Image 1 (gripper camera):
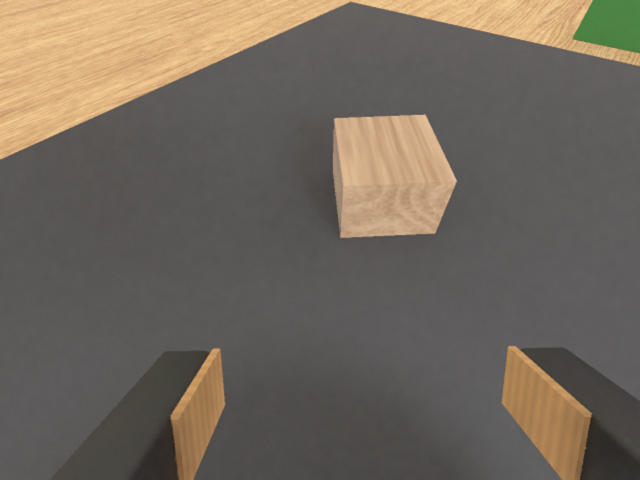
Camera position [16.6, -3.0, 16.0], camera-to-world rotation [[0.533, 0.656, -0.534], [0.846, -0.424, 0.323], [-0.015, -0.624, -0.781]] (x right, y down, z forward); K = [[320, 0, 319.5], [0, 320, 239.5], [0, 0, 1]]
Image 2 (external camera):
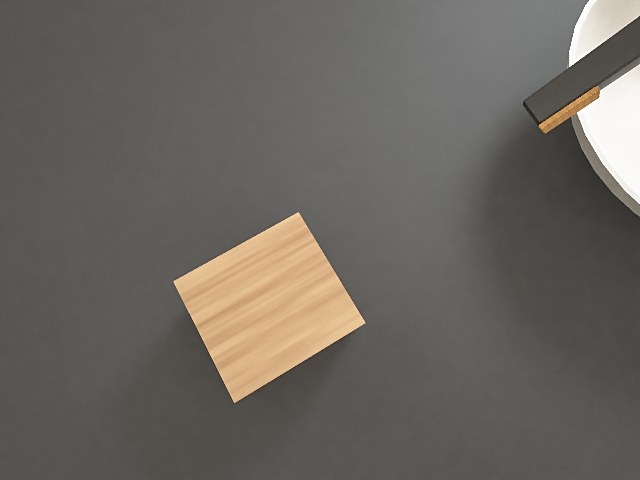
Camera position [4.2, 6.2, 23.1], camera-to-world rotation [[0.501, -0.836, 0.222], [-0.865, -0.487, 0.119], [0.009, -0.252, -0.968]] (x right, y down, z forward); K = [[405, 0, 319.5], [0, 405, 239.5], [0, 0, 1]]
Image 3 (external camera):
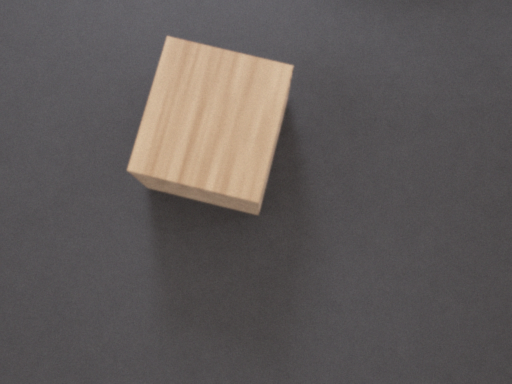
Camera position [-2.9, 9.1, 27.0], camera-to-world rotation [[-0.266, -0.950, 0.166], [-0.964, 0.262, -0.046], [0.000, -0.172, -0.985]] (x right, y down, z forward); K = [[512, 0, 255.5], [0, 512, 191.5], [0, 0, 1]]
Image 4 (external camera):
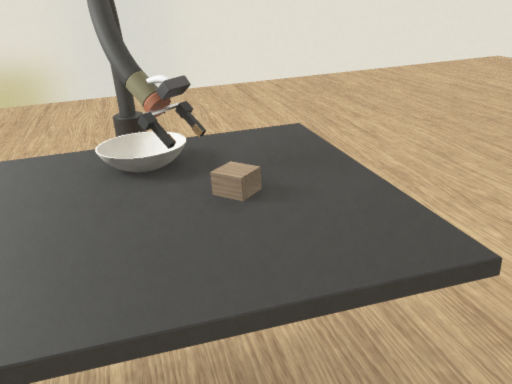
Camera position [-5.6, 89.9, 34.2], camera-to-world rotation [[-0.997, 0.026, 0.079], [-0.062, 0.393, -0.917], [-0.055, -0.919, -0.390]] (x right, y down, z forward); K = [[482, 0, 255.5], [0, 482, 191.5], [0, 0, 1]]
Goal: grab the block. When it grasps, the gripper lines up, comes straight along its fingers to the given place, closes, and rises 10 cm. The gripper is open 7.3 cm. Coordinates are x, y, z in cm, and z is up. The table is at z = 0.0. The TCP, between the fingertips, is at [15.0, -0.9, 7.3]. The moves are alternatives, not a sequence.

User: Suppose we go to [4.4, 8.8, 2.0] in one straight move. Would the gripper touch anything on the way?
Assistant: Yes.

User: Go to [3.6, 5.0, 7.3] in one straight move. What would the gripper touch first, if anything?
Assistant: Nothing

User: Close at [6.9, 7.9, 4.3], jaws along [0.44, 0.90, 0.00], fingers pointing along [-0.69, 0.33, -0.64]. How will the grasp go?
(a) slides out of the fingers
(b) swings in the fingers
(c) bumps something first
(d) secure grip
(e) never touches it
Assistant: d

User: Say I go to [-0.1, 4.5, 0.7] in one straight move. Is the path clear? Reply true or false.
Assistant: false

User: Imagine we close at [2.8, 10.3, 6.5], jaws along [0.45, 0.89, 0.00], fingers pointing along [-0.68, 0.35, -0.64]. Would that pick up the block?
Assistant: No

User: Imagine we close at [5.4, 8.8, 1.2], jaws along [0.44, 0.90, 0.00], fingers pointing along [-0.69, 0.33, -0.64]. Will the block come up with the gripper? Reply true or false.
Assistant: true

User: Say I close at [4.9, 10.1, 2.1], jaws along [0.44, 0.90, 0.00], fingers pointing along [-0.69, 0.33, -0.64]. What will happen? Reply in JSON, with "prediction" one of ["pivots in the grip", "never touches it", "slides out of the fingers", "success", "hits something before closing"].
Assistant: {"prediction": "hits something before closing"}

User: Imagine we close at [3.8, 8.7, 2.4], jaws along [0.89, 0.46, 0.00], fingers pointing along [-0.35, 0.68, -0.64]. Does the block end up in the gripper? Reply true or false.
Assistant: false

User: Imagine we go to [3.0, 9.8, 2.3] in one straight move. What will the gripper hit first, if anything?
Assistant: The block

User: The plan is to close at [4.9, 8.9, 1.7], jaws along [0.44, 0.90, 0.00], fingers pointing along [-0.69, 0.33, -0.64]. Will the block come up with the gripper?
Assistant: Yes

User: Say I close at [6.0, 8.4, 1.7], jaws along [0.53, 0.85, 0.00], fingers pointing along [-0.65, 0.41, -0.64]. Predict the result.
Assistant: It's held firmly, and lifts cleanly.

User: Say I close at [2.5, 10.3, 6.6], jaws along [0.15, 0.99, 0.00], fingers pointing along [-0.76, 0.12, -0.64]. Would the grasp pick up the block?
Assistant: No.
